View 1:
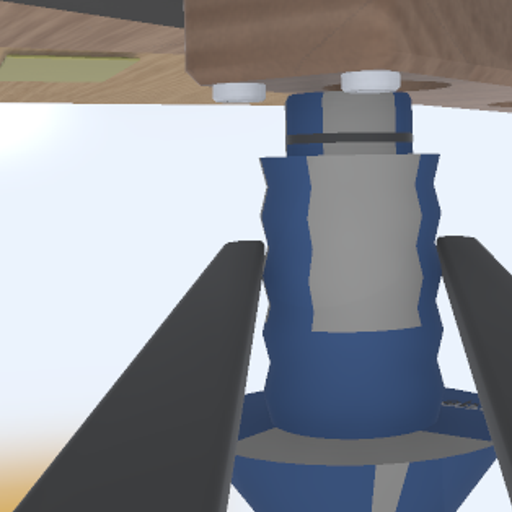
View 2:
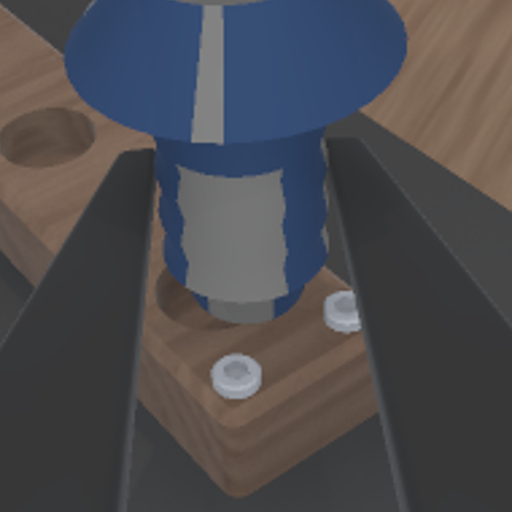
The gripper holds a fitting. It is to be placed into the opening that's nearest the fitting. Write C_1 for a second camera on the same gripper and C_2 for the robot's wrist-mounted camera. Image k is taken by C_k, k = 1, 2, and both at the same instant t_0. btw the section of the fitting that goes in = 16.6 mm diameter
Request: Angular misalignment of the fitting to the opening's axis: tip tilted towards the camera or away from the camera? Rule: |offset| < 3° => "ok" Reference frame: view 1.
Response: ok
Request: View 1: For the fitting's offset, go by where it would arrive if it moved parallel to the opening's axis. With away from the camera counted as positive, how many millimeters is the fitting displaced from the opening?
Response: -1 mm
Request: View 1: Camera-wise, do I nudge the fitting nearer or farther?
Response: farther
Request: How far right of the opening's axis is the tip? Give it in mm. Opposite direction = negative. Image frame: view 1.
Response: -5
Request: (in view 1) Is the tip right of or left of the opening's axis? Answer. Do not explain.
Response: Left
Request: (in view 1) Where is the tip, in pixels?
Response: [348, 95]
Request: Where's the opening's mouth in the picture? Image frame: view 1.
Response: [386, 86]
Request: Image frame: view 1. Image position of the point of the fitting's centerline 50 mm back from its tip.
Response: [355, 477]
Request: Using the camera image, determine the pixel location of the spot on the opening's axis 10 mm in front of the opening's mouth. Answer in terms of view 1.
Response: [388, 162]
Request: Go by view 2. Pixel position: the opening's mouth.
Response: [213, 287]
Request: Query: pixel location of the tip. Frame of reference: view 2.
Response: [247, 285]
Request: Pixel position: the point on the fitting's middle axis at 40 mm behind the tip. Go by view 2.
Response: [234, 54]
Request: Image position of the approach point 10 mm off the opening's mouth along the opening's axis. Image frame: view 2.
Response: [208, 236]
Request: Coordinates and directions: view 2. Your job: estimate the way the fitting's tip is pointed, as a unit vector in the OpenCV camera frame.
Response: [0.08, 0.80, 0.59]
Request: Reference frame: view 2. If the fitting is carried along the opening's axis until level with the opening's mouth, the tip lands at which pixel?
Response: [248, 290]
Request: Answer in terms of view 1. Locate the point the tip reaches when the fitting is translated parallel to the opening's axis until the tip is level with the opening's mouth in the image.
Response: [347, 87]
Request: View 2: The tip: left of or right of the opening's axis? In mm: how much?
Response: Right, 5 mm
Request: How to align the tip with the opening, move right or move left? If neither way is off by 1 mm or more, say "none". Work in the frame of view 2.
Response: Left
